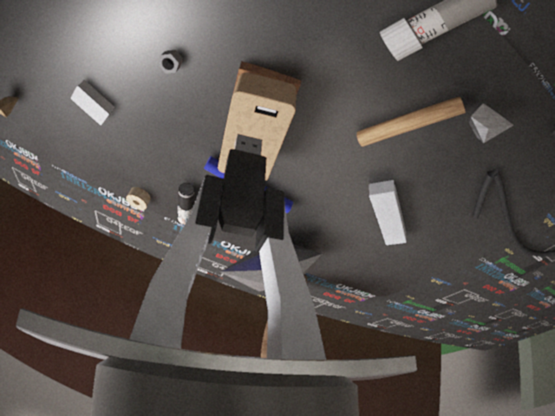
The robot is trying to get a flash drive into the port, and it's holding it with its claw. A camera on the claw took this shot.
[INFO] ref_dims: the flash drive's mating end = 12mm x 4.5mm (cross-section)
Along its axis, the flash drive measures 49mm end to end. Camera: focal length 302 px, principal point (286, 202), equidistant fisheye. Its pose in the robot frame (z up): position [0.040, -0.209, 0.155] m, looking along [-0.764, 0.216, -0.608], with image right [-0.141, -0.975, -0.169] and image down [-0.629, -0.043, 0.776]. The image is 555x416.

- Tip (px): (248, 139)
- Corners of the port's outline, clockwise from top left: (255, 105), (279, 111), (276, 118), (253, 112)
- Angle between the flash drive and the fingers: 0 degrees
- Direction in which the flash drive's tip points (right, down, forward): [0.00, -0.80, 0.59]
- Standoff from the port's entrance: 24.7 mm
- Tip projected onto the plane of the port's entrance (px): (255, 107)
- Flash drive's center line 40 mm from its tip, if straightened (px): (236, 211)
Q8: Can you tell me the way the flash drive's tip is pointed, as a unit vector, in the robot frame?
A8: [0.05, 0.16, -0.99]
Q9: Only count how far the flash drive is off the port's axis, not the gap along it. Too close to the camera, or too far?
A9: Too close.
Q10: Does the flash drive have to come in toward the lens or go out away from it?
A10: out
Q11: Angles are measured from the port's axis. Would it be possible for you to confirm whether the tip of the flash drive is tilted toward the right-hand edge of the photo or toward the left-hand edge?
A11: It is tilted toward the left-hand edge.
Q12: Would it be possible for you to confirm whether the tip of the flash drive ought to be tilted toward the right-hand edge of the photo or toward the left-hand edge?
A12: It ought to be tilted toward the right-hand edge.
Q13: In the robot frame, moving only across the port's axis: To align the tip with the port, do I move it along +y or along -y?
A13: -y
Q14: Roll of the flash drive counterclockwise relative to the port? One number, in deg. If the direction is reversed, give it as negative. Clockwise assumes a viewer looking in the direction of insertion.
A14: -3
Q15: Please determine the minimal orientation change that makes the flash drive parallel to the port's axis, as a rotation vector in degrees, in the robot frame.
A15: [-3, 0, 0]
